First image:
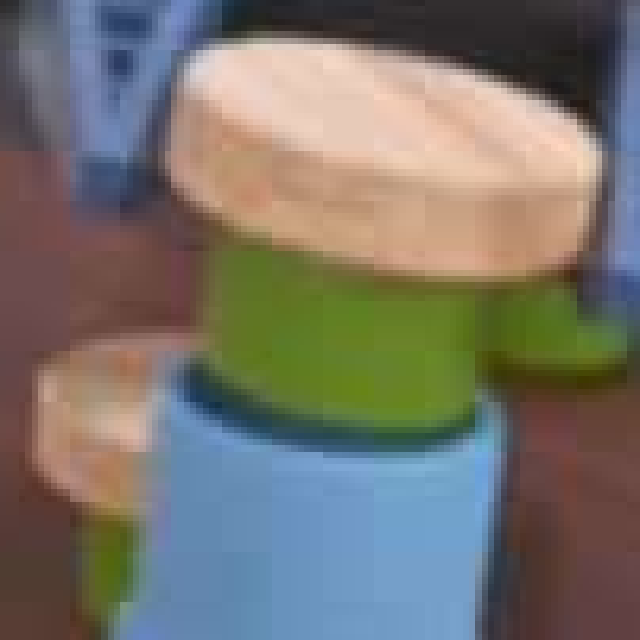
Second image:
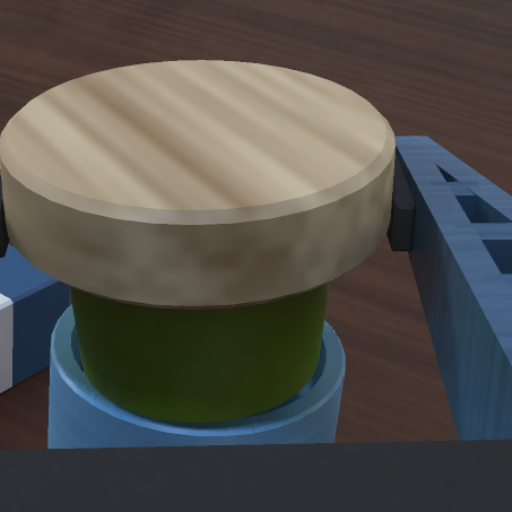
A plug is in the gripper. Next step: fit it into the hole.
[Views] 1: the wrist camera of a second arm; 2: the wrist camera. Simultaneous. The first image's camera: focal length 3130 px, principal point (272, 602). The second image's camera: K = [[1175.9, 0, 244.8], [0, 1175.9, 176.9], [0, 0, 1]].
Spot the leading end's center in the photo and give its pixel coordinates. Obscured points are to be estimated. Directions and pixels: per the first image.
(334, 372)
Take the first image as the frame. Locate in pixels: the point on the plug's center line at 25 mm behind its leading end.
(386, 140)
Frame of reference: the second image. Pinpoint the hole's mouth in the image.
(199, 342)
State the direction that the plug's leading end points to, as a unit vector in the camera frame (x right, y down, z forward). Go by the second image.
[-0.01, 0.90, 0.43]
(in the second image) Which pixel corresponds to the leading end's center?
(200, 349)
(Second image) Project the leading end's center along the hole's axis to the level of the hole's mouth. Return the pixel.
(199, 358)
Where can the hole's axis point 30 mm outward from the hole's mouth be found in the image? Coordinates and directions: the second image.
(220, 111)
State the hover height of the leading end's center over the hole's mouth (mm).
1.4 mm
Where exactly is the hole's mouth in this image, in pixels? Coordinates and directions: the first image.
(330, 397)
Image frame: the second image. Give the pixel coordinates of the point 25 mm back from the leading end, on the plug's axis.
(198, 155)
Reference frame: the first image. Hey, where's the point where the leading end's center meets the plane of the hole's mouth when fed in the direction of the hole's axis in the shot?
(333, 385)
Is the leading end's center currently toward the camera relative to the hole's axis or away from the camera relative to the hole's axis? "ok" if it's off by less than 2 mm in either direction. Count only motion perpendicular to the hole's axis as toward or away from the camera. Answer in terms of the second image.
toward
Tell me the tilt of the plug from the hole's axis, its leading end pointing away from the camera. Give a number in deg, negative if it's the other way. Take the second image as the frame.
1
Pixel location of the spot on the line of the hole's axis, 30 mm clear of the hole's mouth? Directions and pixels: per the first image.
(365, 111)
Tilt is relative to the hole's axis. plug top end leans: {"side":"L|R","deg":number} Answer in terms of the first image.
{"side":"R","deg":5}
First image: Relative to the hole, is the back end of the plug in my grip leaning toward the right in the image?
Yes
